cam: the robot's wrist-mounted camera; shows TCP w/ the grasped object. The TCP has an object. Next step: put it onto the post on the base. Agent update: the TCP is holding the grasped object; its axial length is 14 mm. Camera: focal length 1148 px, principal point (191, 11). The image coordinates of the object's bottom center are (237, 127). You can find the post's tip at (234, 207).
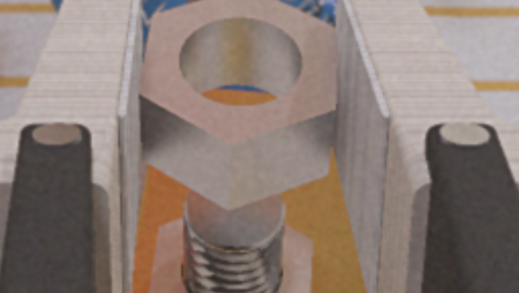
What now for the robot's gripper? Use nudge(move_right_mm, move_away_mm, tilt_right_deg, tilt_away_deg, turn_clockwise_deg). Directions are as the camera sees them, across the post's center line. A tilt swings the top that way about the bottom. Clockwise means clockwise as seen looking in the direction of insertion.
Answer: nudge(0.0, 0.0, 0, 0, 0)
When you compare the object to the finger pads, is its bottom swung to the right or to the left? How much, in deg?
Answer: 0 deg
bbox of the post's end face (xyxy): [186, 169, 281, 246]
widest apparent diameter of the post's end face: 95 px
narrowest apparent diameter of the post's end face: 76 px
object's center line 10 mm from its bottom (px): (239, 78)
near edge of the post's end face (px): (232, 246)
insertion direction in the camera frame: [0.00, 0.73, 0.69]
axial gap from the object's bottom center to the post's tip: 18.4 mm
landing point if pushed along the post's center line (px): (234, 206)
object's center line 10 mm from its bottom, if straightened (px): (239, 78)
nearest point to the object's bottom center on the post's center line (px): (237, 127)
